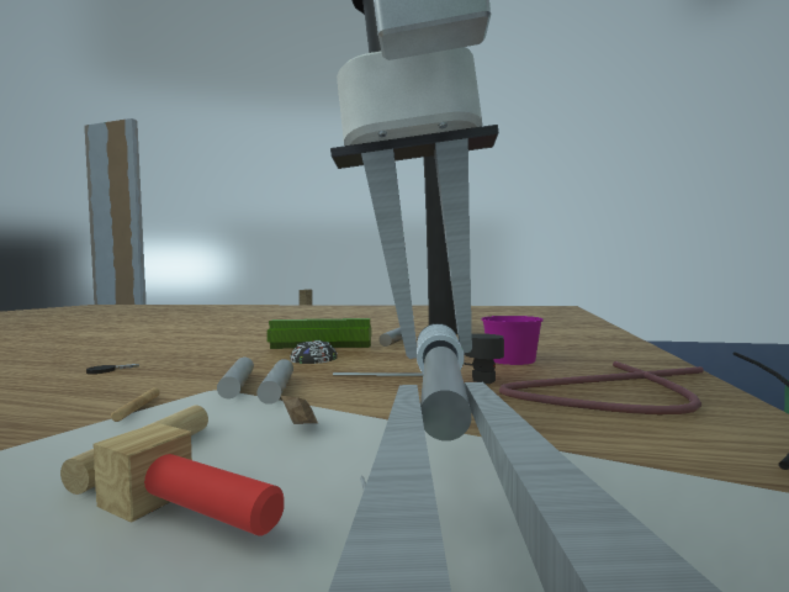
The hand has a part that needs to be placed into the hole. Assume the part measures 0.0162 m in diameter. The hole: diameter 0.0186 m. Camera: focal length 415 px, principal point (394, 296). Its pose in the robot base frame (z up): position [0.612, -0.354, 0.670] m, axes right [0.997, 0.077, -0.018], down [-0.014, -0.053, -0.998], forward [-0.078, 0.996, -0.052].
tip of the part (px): (441, 363)
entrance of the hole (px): (440, 357)
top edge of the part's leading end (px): (441, 346)
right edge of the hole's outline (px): (458, 358)
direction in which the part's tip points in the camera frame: [0.09, -0.06, 0.99]
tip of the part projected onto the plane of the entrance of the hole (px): (439, 356)
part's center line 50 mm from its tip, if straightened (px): (447, 396)
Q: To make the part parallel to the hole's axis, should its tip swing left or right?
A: left
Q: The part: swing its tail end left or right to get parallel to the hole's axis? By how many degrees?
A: right, 2°
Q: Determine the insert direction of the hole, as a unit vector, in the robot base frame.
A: [-0.01, 1.00, 0.03]
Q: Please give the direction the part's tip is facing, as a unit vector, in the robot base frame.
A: [0.02, 1.00, 0.01]
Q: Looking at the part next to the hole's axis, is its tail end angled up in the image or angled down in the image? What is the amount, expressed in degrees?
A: up, 1°
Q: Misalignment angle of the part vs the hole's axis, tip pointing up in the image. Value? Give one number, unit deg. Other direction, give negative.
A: -1
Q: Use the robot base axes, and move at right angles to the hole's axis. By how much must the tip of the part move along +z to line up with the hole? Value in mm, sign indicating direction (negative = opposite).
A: -0.5
